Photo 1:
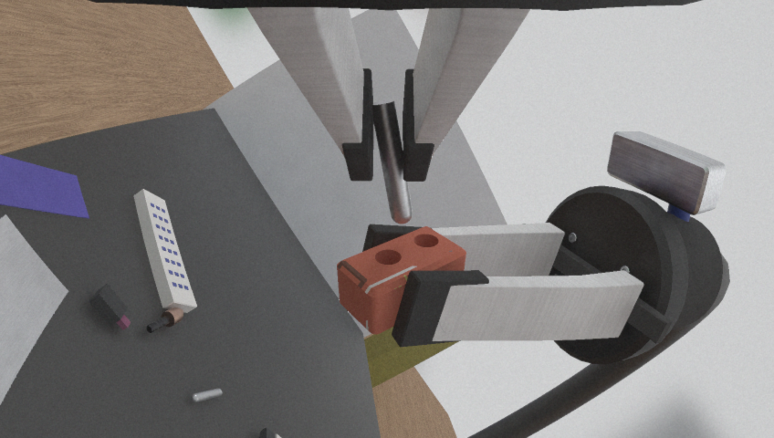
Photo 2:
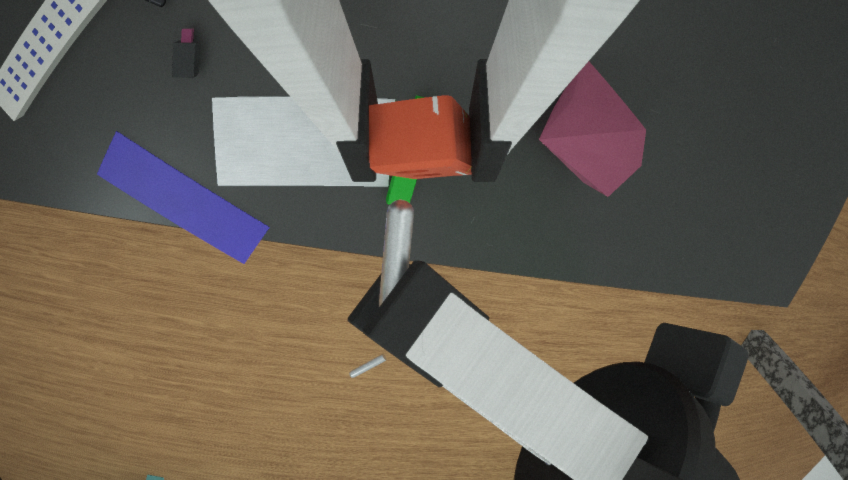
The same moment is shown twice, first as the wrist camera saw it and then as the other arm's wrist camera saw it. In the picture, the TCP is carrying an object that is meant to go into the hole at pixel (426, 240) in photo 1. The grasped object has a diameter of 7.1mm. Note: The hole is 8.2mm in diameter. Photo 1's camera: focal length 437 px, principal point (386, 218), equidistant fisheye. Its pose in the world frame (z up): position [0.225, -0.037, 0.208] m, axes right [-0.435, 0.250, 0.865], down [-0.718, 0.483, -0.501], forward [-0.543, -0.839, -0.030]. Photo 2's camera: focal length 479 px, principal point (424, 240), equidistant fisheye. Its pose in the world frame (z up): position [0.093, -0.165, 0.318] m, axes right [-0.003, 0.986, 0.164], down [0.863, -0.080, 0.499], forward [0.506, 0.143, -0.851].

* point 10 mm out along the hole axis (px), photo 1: (427, 213)
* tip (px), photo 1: (403, 222)
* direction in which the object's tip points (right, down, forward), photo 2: [0.10, -0.98, -0.18]
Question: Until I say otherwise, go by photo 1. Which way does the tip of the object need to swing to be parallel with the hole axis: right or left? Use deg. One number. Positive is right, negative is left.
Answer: -10.3
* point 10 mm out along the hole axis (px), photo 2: (415, 212)
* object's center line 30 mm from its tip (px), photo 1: (387, 131)
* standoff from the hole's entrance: 6.5 mm
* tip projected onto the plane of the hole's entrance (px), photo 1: (402, 239)
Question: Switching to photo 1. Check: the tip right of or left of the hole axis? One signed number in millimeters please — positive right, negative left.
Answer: -7.6
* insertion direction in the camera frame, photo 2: [-0.07, -1.00, -0.07]
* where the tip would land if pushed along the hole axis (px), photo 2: (399, 174)
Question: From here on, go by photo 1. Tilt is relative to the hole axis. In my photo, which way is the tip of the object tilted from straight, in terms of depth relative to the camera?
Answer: Toward the camera
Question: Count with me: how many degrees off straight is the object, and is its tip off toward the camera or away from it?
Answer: 5.8 degrees, toward the camera.
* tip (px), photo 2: (401, 200)
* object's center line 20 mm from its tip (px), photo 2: (394, 275)
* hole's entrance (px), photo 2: (412, 171)
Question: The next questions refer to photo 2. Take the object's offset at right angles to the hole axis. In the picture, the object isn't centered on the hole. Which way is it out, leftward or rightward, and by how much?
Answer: Leftward, 3.1 mm
